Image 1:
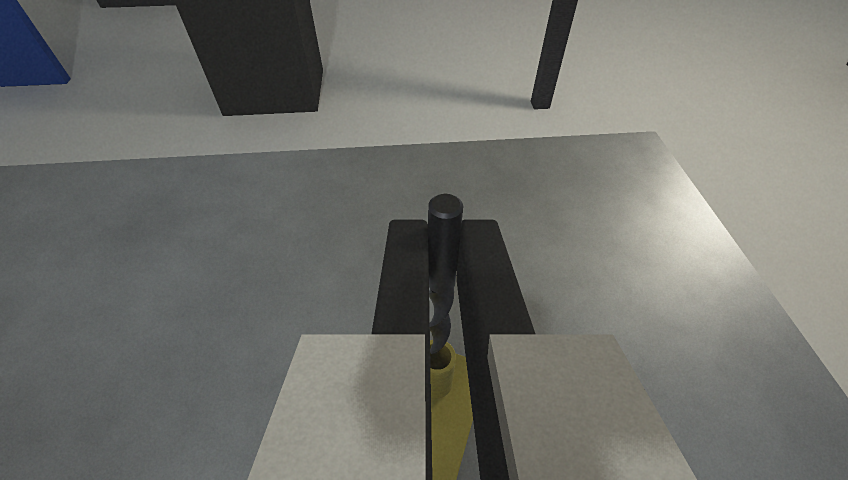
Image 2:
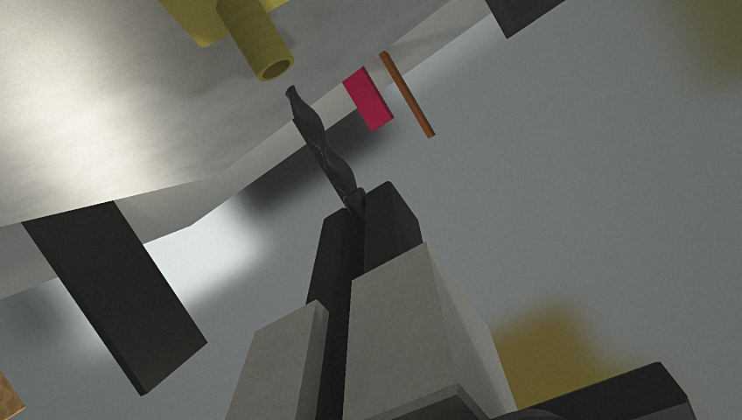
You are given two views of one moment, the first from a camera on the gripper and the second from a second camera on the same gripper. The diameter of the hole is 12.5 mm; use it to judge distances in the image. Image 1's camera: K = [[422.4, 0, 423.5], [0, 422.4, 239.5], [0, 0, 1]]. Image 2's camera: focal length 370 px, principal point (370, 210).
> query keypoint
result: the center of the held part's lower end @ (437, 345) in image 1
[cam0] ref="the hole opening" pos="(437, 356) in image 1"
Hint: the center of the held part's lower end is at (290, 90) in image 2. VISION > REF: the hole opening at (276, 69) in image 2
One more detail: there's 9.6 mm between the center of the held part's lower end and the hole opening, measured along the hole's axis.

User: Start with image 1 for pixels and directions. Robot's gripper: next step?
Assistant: It's lined up and straight, so guide it straight in.
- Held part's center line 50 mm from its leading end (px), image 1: (441, 278)
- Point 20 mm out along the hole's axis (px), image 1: (438, 334)
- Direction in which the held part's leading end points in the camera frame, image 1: [0.00, 0.64, 0.77]
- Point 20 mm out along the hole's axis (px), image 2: (303, 113)
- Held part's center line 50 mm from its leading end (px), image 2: (355, 198)
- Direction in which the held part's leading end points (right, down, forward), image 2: [-0.52, -0.85, -0.07]
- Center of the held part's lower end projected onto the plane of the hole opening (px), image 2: (277, 69)
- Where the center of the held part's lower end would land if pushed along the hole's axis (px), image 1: (437, 355)
